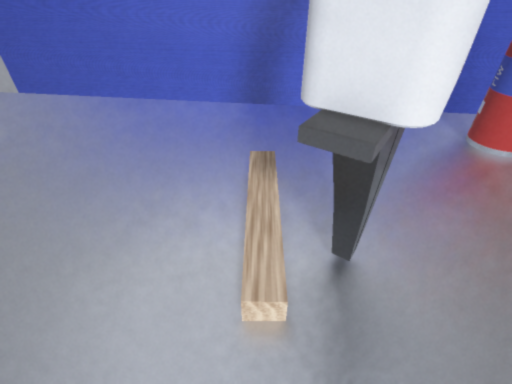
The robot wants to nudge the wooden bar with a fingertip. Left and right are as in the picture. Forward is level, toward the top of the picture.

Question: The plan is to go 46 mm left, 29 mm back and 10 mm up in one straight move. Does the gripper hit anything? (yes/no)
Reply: yes
